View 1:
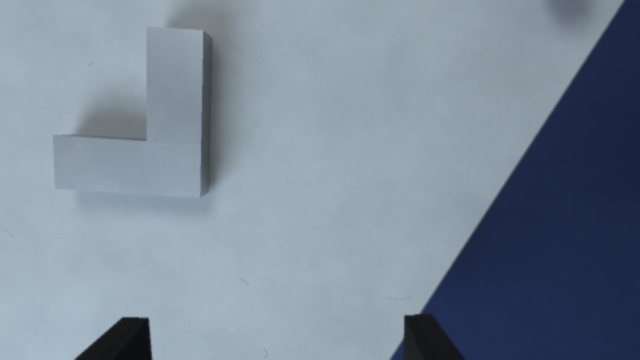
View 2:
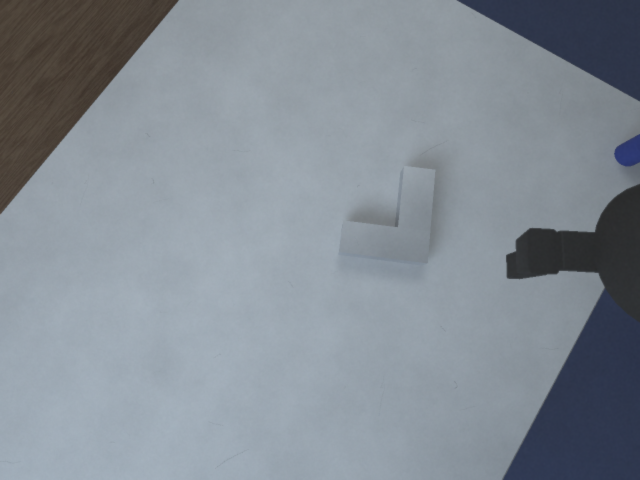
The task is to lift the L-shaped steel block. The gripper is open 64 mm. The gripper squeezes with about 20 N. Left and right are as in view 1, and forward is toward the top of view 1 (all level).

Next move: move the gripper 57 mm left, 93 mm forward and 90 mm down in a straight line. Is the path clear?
Yes.
